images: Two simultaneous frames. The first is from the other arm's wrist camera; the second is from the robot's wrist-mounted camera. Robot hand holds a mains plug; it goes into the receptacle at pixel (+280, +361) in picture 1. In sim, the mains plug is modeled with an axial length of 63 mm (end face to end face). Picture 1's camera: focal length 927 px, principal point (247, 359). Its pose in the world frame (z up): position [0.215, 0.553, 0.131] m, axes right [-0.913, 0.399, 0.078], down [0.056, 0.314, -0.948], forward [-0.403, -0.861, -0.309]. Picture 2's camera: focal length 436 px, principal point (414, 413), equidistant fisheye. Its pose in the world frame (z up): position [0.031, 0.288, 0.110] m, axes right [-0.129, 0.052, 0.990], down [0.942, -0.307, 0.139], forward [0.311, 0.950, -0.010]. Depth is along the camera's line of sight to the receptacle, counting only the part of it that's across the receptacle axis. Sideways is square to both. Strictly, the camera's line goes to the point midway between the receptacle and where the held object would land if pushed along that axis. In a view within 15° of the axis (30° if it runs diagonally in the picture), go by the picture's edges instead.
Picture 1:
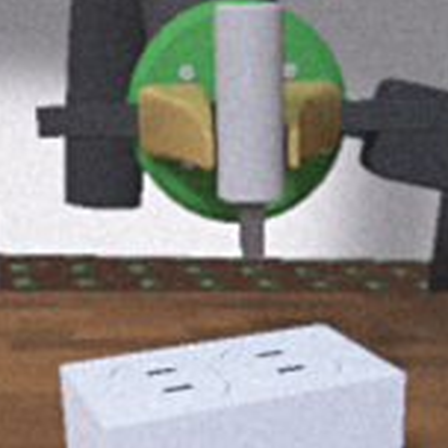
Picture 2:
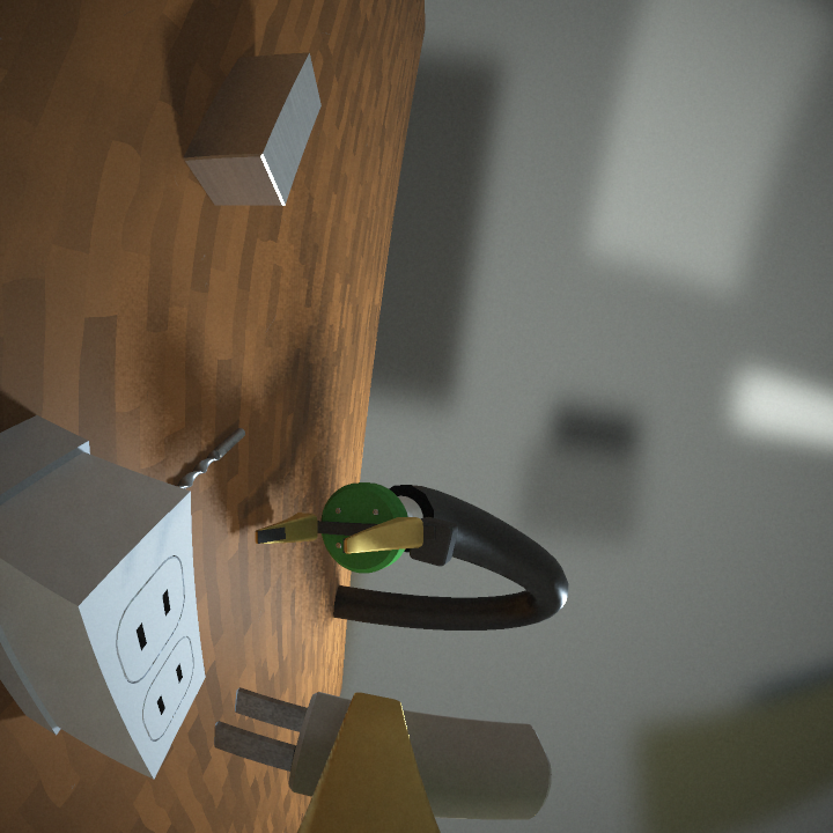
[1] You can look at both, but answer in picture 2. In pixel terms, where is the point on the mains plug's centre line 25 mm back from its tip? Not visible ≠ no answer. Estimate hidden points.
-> (349, 750)
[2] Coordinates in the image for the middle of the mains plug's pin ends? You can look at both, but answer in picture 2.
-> (226, 715)
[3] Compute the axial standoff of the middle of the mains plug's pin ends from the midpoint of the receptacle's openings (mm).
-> 25.2
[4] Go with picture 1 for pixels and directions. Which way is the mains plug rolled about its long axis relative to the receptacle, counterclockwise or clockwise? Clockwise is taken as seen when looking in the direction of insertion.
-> clockwise
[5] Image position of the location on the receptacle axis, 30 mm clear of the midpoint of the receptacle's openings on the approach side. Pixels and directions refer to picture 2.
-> (272, 662)
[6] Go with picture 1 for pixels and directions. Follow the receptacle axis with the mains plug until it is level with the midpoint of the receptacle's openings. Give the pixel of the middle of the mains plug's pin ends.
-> (253, 342)
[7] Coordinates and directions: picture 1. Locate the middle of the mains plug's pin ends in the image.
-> (251, 253)
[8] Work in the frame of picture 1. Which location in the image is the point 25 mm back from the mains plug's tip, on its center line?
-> (250, 159)
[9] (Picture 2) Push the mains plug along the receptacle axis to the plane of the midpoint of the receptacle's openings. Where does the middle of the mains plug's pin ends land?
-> (119, 670)
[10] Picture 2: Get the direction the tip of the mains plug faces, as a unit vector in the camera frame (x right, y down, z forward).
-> [-0.97, -0.23, -0.02]
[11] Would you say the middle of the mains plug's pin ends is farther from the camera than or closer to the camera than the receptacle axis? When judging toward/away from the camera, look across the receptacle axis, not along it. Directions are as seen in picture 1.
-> farther
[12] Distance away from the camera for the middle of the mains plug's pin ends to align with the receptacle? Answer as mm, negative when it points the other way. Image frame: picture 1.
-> -15.3
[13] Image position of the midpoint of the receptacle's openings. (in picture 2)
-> (154, 619)
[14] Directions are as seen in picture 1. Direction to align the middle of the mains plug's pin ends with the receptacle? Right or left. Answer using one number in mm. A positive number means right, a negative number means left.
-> 7.3
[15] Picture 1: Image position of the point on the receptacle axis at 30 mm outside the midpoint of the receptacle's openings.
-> (280, 249)
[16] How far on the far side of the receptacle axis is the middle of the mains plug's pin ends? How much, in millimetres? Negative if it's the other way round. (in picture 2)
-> -8.6
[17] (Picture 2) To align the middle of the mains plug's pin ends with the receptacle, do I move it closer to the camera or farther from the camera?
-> farther
